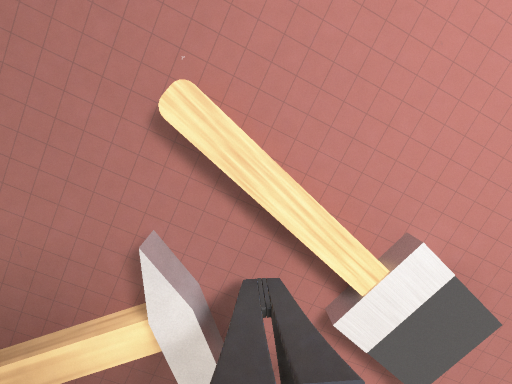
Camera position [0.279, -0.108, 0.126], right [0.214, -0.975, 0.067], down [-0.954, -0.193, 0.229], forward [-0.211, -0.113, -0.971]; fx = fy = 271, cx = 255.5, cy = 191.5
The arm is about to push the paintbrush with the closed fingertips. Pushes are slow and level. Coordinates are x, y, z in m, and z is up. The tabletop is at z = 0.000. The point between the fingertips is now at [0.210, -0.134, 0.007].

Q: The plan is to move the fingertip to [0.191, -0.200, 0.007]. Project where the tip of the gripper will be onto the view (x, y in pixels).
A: [373, 332]

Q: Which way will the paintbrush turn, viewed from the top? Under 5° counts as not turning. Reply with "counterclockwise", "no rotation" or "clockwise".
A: counterclockwise

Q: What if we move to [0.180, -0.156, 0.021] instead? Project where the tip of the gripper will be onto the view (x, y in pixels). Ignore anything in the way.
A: [295, 360]

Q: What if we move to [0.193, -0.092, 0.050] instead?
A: [138, 377]
